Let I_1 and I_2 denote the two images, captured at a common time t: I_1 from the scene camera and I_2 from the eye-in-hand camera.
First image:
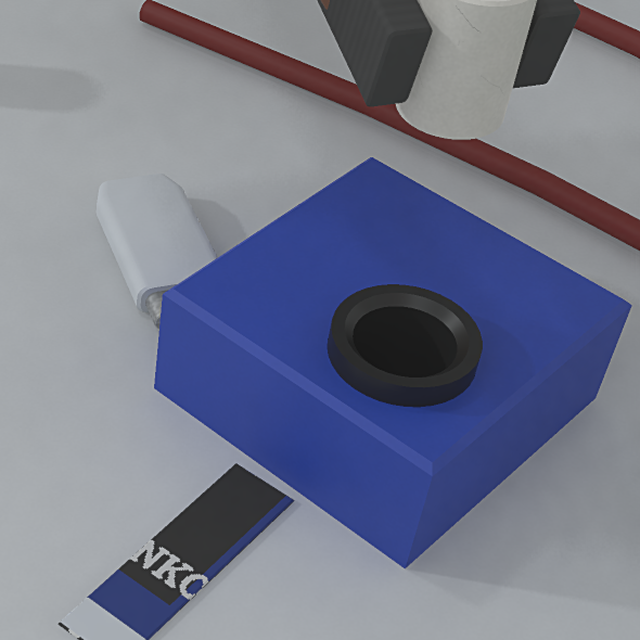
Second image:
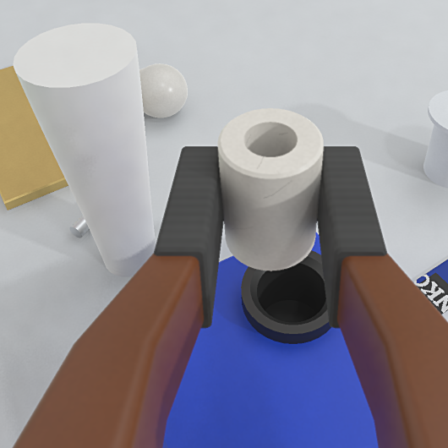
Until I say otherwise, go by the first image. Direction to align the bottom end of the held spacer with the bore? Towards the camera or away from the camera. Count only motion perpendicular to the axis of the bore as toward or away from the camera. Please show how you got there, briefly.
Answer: The first image: lower end at (449, 107), bore at (406, 334)
The second image: lower end at (270, 233), bore at (291, 287)
Let g be the gap along the axis, d the offset away from the first image's camera, and s the offset to the right in the first image
s ≈ -2.4 mm
In the first image it looks 41.9 mm out along the axis: 0.75 g + 0.66 d = 41.9
In the second image it looks 11.2 mm out along the axis: 0.56 g - 0.73 d + 0.39 s = 11.2
Solving: g = 42.1 mm, d = 15.7 mm
Final answer: towards

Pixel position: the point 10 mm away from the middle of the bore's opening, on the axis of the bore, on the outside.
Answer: (416, 295)

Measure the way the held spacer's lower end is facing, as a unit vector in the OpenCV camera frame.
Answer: [-0.03, 0.69, 0.72]

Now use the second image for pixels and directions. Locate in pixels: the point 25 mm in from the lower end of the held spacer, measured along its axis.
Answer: (270, 148)

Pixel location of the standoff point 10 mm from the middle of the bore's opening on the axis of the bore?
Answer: (292, 266)

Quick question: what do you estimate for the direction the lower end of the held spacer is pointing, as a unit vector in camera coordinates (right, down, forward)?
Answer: [0.00, 0.75, 0.66]

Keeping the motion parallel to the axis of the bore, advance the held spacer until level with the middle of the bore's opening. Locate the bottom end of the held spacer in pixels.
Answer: (270, 333)

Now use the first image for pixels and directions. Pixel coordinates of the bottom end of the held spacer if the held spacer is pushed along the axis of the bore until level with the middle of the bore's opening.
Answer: (407, 281)

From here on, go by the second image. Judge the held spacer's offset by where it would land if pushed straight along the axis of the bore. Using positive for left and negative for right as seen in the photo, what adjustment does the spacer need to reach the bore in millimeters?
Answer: -5.8 mm
